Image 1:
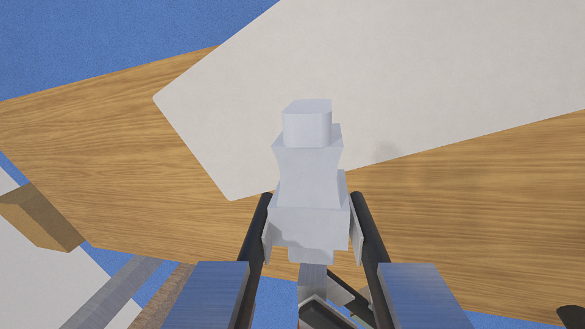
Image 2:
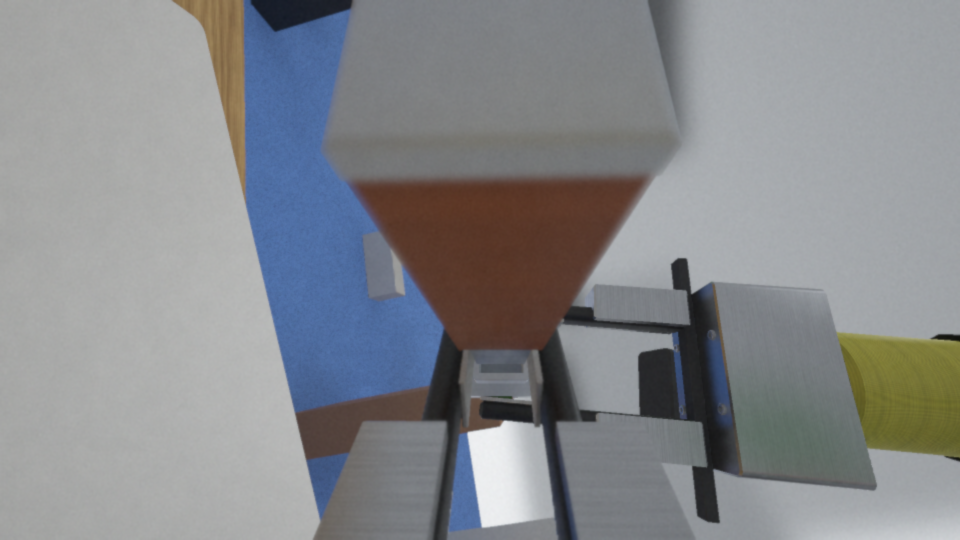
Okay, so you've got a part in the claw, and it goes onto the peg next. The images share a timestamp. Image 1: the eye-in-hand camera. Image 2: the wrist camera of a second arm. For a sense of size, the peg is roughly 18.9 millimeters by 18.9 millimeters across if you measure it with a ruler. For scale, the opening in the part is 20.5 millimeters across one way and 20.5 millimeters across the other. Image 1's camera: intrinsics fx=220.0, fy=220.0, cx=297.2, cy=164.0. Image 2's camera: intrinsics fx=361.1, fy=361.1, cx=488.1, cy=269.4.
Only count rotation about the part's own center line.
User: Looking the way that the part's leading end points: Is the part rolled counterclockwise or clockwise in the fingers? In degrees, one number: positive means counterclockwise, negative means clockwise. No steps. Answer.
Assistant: -5
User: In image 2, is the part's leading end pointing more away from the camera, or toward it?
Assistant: Toward
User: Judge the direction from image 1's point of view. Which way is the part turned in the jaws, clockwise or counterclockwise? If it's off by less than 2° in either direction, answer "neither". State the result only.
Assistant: Clockwise
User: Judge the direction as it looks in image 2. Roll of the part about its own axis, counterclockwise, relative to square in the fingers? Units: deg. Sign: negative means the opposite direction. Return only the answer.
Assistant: 5
